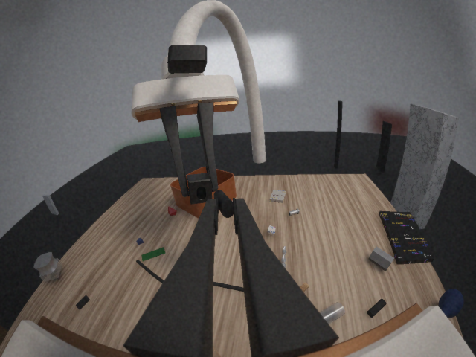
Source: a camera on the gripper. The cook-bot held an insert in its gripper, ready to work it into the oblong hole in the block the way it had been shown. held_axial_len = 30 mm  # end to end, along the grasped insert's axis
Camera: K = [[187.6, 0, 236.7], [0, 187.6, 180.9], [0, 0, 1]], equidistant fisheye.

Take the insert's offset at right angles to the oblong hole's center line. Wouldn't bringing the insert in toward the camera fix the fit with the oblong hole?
No
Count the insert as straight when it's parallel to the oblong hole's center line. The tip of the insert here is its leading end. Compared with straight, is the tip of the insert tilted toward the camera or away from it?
The tip is tilted 7° away from the camera.
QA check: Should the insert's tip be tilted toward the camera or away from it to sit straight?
The tip should be tilted 7° toward the camera.
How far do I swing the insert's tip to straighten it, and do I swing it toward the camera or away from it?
7°, toward the camera
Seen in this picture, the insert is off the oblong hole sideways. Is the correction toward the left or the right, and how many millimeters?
Toward the left, 13.4 mm
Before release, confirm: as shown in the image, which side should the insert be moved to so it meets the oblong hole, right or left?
Left
